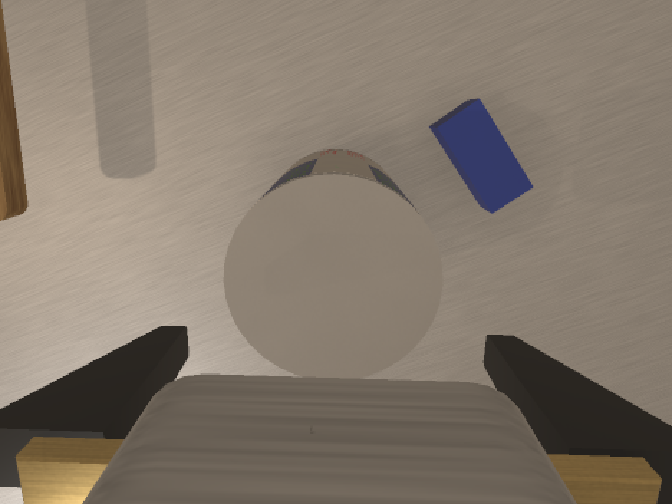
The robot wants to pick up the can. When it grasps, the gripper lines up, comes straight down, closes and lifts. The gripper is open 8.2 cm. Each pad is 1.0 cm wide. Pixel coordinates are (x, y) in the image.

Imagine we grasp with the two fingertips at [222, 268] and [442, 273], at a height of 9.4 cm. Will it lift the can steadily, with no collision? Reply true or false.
true
